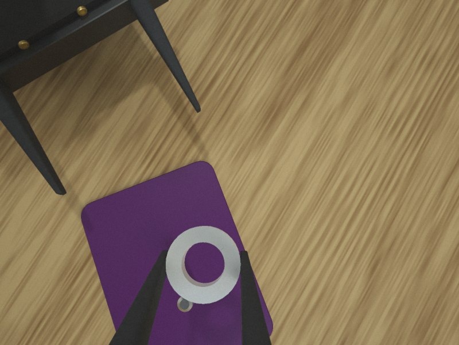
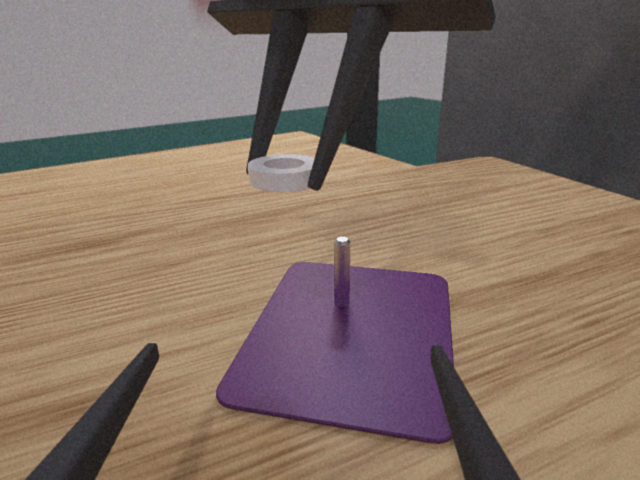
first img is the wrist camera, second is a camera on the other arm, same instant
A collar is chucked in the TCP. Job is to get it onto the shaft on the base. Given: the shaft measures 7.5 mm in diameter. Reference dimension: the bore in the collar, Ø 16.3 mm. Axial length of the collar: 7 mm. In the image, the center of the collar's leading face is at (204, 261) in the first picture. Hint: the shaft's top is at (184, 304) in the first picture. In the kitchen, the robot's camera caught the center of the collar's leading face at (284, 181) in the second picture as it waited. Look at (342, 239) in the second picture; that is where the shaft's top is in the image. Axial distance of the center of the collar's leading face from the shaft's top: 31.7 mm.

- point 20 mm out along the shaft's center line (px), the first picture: (177, 316)
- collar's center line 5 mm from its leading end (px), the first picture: (203, 263)
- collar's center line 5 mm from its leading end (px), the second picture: (284, 168)
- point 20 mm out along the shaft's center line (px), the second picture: (342, 197)
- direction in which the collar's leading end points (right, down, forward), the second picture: [0.01, 0.91, 0.42]
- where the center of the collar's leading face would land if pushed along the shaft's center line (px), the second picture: (288, 252)
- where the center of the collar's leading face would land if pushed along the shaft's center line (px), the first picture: (210, 254)

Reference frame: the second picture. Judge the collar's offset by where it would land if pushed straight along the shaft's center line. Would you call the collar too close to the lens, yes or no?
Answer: Yes

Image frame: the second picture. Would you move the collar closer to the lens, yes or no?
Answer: No

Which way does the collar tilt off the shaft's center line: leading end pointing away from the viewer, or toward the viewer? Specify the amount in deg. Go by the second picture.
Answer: 0°

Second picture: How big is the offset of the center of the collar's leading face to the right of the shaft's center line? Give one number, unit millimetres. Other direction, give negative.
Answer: -24.0

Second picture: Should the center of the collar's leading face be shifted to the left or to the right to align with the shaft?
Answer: right

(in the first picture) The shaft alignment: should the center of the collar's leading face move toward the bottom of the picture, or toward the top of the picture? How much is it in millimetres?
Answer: down, 23.8 mm

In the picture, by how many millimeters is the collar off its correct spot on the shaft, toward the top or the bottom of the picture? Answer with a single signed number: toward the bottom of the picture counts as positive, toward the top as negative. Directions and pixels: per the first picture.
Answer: -23.8 mm
